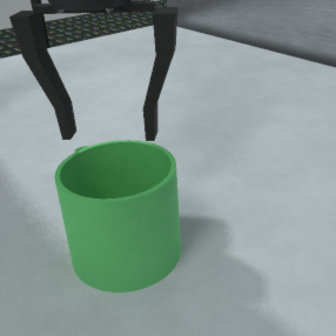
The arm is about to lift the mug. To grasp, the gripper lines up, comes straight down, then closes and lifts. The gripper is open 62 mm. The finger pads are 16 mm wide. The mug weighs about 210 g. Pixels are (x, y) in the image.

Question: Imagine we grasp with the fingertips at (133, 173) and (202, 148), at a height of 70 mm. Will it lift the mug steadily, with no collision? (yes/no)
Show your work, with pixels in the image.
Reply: Way in: clear.
The fingers overlap it by 8 mm from their tips.
Width at the pads: 4 mm
Once gripped, the pads press on it about 10° from head-on.
Weight: about 210 g
Center of mass: (119, 215), 41 mm horizontally from the middle of where it's gripped
The pads can hold that.
Answer: yes
